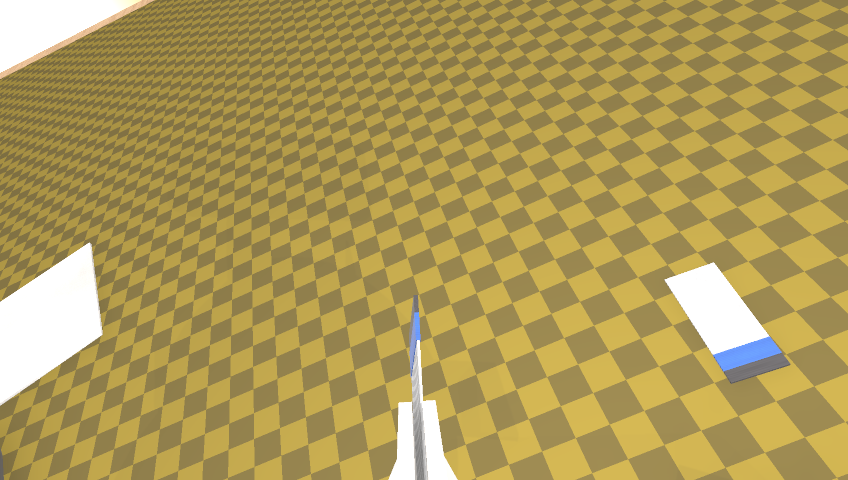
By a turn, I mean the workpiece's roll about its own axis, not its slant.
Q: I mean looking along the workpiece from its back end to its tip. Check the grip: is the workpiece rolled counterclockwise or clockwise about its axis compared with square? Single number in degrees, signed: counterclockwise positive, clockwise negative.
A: -5
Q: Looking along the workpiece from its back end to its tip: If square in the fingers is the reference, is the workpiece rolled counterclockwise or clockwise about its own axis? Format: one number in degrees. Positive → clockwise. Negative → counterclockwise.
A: 5
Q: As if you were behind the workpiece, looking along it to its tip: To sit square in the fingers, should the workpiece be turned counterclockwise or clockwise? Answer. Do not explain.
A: Counterclockwise
